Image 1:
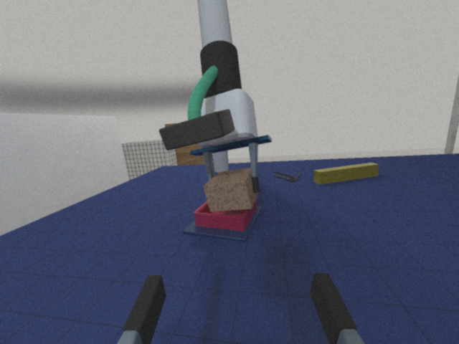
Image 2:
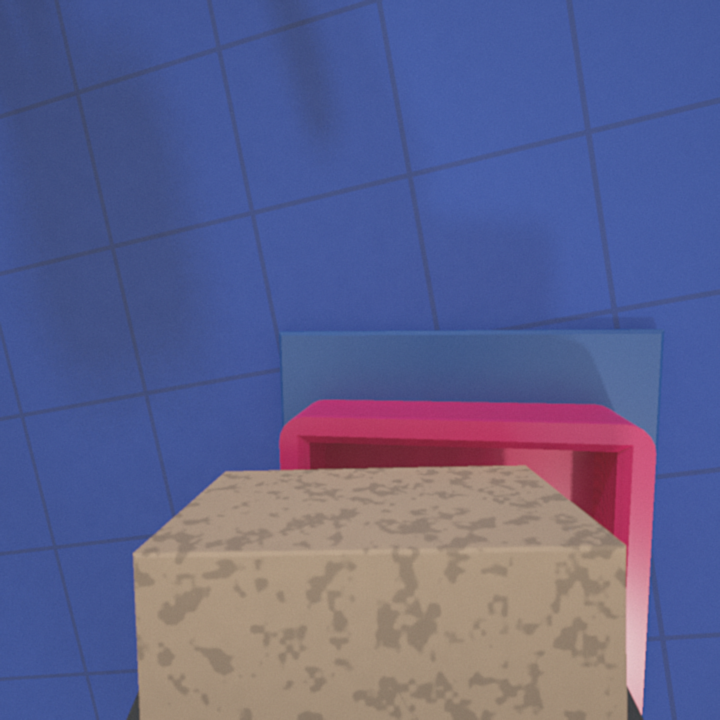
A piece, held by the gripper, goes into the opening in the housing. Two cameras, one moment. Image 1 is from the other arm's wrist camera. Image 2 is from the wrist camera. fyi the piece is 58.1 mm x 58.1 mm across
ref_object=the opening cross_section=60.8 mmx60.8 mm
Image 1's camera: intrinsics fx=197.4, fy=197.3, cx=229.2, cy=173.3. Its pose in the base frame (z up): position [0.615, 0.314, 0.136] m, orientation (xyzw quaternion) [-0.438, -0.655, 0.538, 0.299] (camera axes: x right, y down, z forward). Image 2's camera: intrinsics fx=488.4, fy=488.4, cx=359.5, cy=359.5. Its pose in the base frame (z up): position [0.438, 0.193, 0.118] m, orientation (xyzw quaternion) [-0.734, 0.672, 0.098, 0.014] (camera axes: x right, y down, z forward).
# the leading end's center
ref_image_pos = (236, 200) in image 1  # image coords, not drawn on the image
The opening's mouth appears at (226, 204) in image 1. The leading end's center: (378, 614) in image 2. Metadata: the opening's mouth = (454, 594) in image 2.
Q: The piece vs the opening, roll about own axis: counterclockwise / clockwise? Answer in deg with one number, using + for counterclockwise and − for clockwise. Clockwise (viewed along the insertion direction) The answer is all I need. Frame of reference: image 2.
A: 1
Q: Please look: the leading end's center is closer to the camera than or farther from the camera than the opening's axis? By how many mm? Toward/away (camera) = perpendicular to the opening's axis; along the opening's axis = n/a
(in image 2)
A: farther, 3 mm
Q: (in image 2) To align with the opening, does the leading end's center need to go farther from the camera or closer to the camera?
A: closer
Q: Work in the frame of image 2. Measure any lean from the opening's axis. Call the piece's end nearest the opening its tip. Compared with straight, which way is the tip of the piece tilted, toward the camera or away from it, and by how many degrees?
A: Away from the camera, 5°
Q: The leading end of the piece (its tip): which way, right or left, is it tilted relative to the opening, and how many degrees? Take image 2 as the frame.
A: Left, 8°
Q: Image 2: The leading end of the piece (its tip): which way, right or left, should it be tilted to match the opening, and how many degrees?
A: Right, 8°
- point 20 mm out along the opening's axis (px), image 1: (225, 191)
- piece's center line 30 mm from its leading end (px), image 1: (231, 181)
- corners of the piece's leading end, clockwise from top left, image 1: (225, 193), (260, 190), (251, 209), (210, 211)
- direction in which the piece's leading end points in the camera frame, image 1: [0.24, 0.94, 0.26]
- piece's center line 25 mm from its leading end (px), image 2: (380, 710)
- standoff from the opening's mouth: 6 mm
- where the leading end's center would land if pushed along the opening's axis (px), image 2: (382, 595)
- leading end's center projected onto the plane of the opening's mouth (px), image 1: (236, 204)
